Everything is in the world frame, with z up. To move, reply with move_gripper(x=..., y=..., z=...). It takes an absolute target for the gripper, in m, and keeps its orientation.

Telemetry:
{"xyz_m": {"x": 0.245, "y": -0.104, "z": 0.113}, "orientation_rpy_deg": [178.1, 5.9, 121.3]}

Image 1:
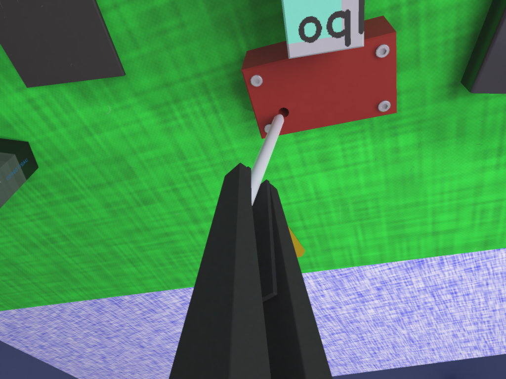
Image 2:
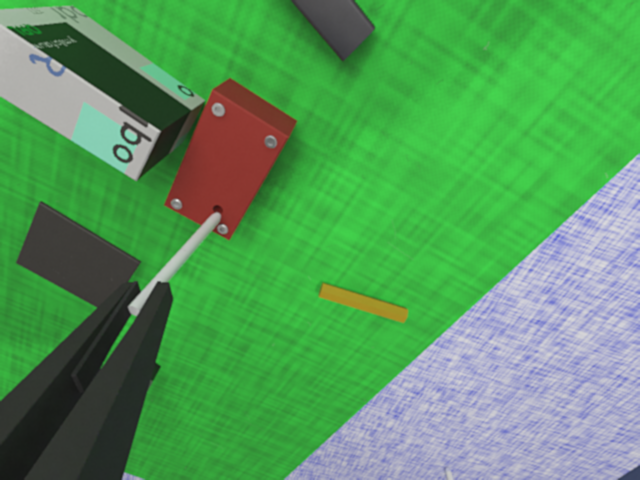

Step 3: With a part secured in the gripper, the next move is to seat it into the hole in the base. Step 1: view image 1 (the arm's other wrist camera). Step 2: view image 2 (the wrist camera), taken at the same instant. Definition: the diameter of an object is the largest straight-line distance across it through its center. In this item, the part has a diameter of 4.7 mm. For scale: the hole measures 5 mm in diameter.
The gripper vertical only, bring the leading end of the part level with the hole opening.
move_gripper(x=0.245, y=-0.104, z=0.112)

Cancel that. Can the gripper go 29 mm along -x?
move_gripper(x=0.216, y=-0.104, z=0.113)
